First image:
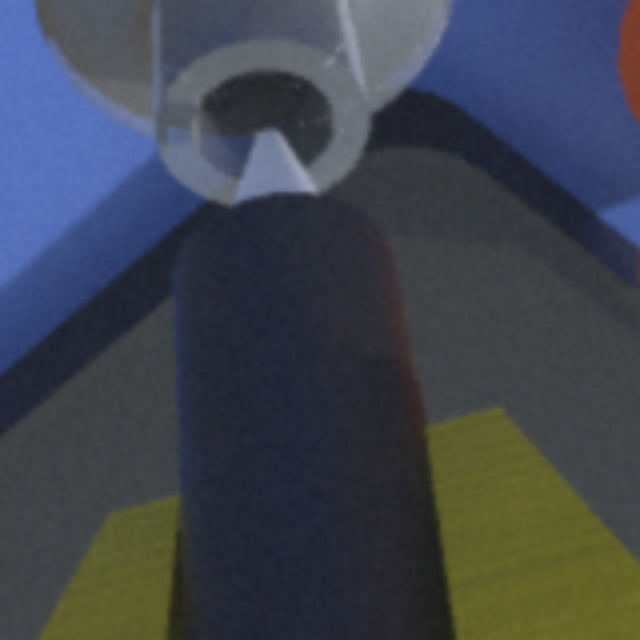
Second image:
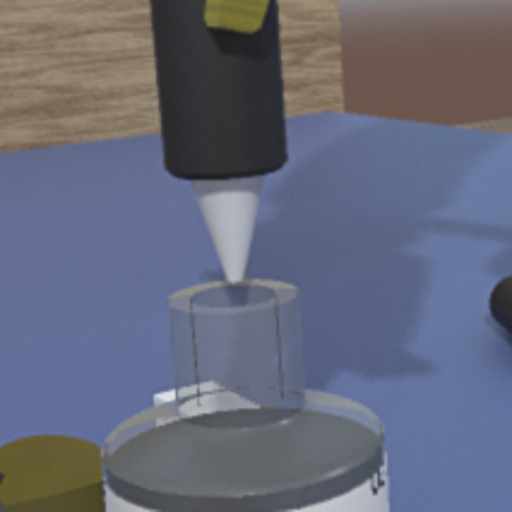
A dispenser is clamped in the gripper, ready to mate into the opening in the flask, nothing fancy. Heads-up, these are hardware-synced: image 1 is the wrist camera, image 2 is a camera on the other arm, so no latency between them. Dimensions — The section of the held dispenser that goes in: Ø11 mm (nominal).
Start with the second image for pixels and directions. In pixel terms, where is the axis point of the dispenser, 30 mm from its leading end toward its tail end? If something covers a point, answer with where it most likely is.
[218, 64]
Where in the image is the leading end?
[235, 279]
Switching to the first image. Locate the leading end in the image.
[268, 139]
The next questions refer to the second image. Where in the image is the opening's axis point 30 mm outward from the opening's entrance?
[217, 82]
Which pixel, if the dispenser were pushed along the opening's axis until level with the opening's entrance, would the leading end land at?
[236, 295]
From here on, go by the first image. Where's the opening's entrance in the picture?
[263, 127]
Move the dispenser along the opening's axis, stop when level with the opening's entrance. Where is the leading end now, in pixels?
[266, 122]
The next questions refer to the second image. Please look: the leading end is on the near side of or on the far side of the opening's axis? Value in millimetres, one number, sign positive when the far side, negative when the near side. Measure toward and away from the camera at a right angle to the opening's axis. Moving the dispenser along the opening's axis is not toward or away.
-0.3
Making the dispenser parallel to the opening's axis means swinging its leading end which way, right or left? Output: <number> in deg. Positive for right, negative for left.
-0.2
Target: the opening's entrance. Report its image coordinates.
[233, 295]
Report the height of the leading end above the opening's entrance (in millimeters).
2.3 mm
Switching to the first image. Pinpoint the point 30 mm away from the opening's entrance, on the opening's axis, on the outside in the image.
[293, 390]
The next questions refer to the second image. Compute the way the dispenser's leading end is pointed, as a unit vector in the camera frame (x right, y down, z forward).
[0.06, 0.97, 0.25]
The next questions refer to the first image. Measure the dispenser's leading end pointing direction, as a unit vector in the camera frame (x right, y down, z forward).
[-0.12, -0.60, 0.79]
